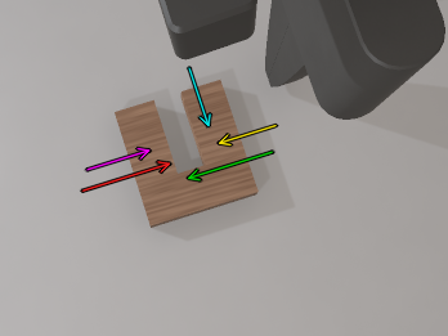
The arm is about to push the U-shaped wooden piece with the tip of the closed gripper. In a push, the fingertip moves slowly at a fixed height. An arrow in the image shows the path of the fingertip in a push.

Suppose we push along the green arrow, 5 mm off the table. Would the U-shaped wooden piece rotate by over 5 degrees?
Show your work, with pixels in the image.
The push goes from (272, 152) to (188, 178).
In the image, it goes mostly left.
The center of mass is at (186, 157).
The push's line passes below the center of mass.
Pushing left, below the center of mass, turns it clockwise.
Answer: Yes
